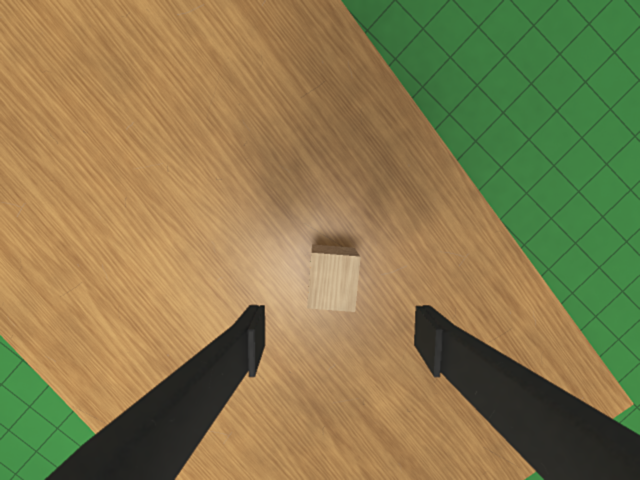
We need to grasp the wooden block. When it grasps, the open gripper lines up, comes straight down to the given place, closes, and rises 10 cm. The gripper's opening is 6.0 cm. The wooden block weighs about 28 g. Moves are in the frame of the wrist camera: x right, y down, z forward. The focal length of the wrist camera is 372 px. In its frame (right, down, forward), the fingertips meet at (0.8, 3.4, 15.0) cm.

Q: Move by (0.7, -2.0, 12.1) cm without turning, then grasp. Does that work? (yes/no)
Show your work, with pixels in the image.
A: Open fingertips: (299, 259) and (382, 259)
Their height above the table: 1.2 cm
Way in: clear.
The fingers overlap it by 2.5 cm from their tips.
Width at the pads: 3.4 cm
Once gripped, the pads press on it head-on.
Weight: about 28 g
Center of mass: (332, 276), 1.3 cm horizontally from the middle of where it's gripped
The pads can hold that.
Answer: yes
